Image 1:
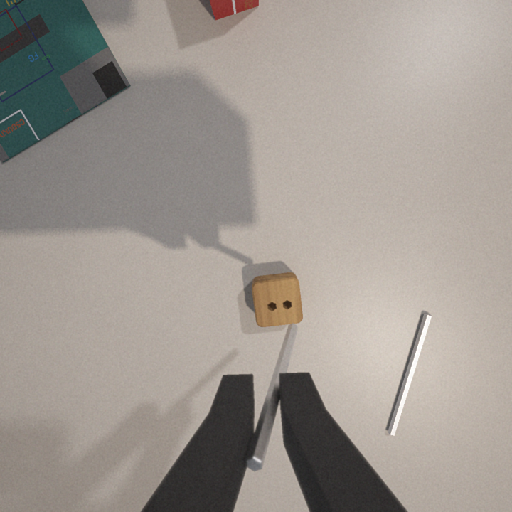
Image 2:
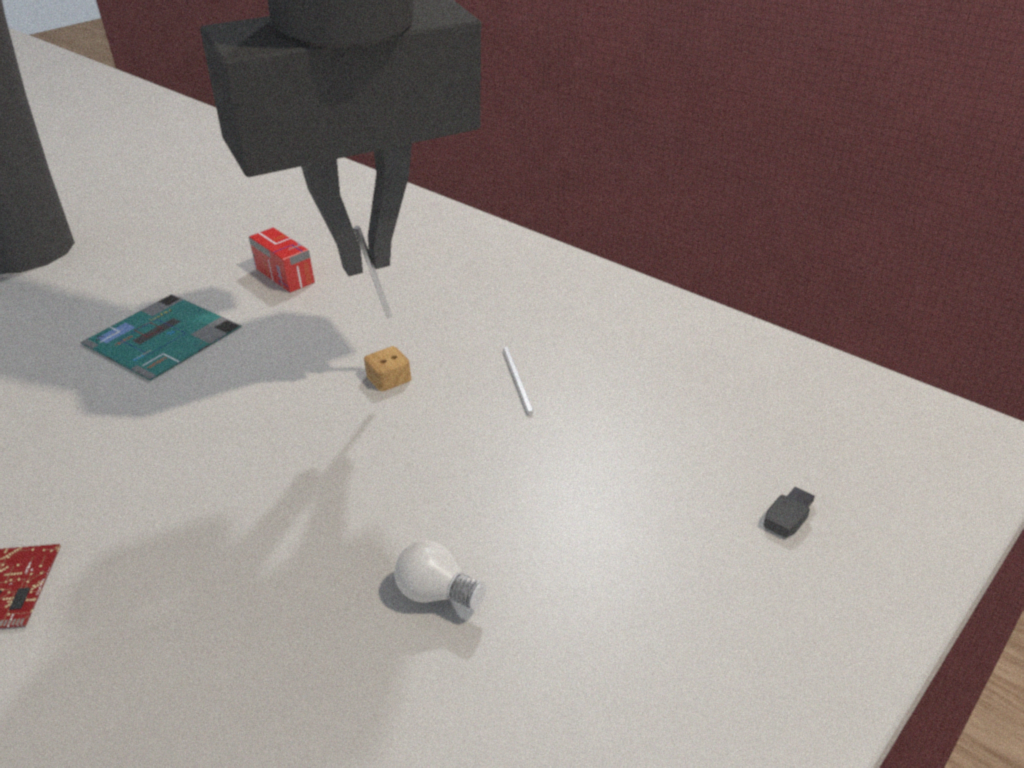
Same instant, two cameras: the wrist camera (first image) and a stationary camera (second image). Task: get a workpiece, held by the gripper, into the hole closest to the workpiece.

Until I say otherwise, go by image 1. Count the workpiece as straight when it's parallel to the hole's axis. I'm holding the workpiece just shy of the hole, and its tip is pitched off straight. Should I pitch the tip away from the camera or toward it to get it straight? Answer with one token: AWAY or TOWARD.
AWAY
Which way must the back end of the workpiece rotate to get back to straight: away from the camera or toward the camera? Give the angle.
Toward the camera, 4°
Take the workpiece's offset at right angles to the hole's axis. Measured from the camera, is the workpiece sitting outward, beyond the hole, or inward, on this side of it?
Outward
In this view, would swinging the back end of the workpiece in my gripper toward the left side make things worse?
Yes
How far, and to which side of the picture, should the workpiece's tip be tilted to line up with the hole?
13° to the left
